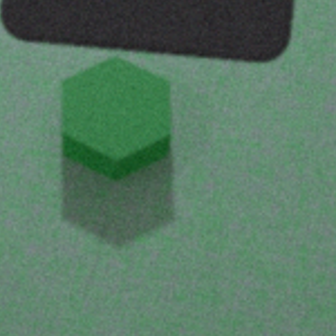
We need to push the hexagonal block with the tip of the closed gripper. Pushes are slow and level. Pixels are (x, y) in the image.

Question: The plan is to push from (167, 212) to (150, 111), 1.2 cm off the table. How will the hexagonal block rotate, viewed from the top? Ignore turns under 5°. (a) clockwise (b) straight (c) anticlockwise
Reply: c
